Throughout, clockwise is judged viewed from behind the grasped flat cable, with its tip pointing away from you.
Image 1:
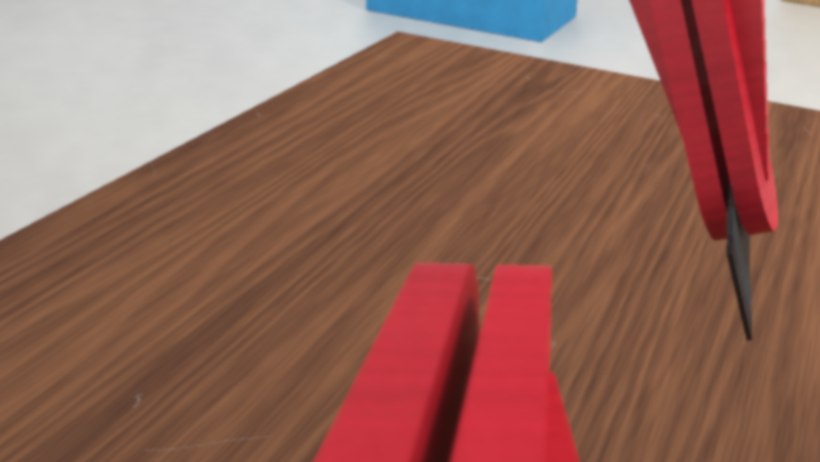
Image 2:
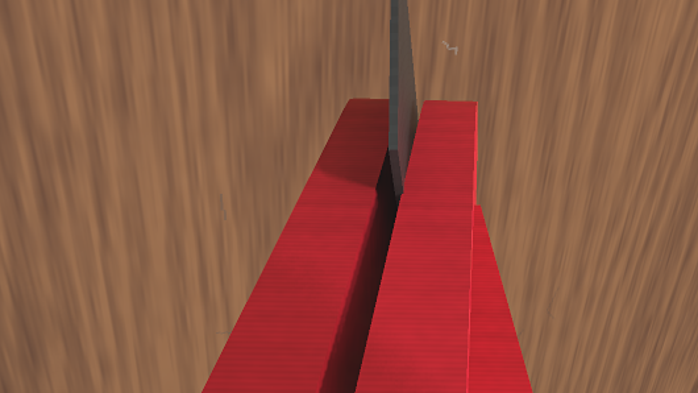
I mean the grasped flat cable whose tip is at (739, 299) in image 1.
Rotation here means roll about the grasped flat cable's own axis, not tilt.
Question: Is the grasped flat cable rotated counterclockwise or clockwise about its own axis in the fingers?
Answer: counterclockwise
